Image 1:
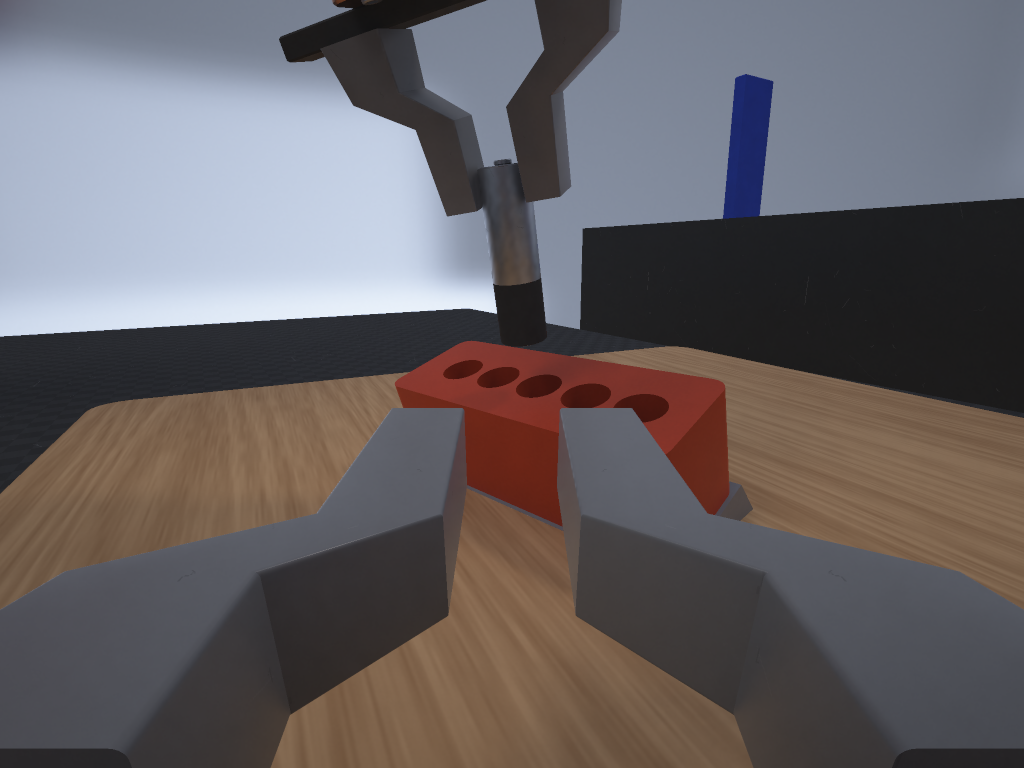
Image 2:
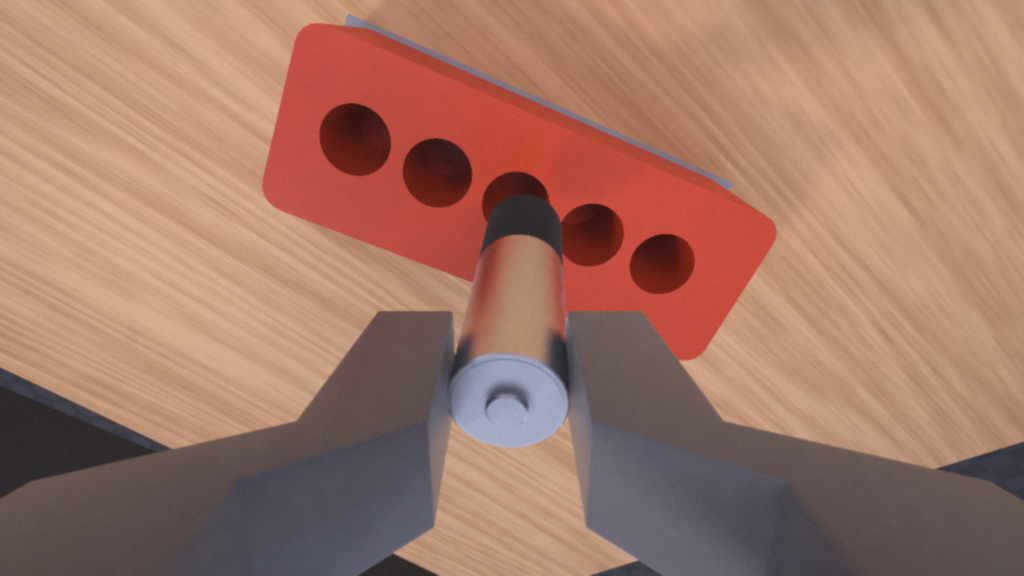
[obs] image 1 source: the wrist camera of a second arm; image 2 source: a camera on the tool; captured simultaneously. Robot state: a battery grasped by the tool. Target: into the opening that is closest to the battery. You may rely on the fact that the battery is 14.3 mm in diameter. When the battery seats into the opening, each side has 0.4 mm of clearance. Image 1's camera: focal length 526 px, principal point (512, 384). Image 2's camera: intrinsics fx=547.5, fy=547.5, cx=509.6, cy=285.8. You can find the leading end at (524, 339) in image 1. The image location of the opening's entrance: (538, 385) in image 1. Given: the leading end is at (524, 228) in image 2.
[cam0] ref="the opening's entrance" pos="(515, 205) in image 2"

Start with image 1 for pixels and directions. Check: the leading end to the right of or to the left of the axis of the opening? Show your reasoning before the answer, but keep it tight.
Leading end at (524, 339), opening at (538, 385)
Gap along the axis ≈ 16.4 mm
Pushed straight in, it lands at (534, 385)
Its miss has a component of 4.1 px to the left
Scale that way ≈ 3.12 px/mm
Offset = 4.1 / 3.12 = 1.3 mm
Answer: left
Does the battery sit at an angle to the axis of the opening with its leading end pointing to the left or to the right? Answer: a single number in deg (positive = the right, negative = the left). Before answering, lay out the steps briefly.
Leading end at (524, 339)
50 mm back along its center line: (503, 164)
If it were straight, that would be at (485, 168)
The difference has a component of 17.9 px to the right
At about 3.73 px/mm, that's 17.9 / 3.73 = 4.8 mm
Its back end leans asin(4.8 / 50) = 6° that way, so its leading end points to the left
Answer: -6
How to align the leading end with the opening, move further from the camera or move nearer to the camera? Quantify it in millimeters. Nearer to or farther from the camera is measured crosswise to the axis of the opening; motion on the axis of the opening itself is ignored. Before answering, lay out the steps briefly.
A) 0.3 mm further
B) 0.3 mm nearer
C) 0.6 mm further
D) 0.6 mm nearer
Image 1: leading end at (524, 339), opening at (538, 385)
Image 2: leading end at (524, 228), opening at (515, 205)
Let g be the gap along the axis, d the offset away from image 1's camera, and s the offset to the right in image 1
s ≈ -1.3 mm
In image 1 it looks 14.9 mm out along the axis: 0.89 g + 0.46 d = 14.9
In image 2 it looks 4.5 mm out along the axis: 0.27 g + 0.9 d + 0.34 s = 4.5
Solving: g = 16.5 mm, d = 0.6 mm
Answer: D
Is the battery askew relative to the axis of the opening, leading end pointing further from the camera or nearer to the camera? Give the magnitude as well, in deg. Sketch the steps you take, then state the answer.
If it were straight, the battery would be seen about 68° from end-on
It's seen about 72° from end-on
Its back end leans 72 - 68 = 4° further from the camera, so its leading end points nearer to the camera
Answer: 4° nearer
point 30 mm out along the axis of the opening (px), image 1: (519, 297)
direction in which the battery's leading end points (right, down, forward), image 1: [0.12, 0.92, 0.38]
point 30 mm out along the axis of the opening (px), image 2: (517, 252)
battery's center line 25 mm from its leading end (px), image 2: (517, 294)
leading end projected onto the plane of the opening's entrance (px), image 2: (522, 205)
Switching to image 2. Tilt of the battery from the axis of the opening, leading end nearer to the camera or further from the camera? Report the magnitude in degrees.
6° nearer
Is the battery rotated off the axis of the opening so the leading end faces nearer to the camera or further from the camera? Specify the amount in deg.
6° nearer
